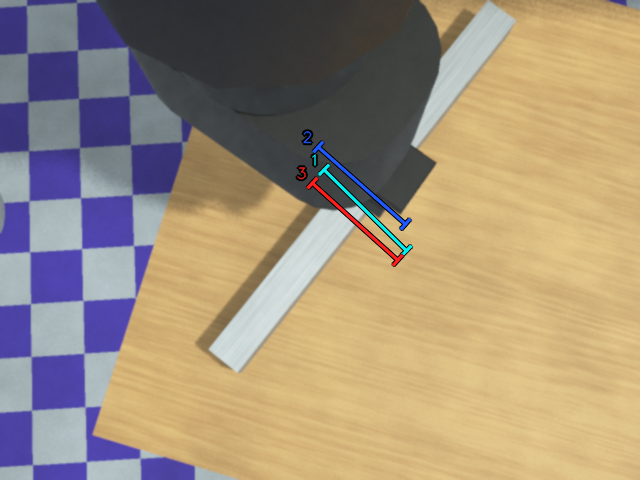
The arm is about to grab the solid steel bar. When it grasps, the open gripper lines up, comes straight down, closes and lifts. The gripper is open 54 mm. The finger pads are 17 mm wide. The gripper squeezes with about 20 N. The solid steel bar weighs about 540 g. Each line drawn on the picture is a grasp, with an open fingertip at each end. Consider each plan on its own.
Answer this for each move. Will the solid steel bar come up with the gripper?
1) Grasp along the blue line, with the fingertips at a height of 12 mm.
Yes.
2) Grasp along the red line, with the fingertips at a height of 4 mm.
Yes.
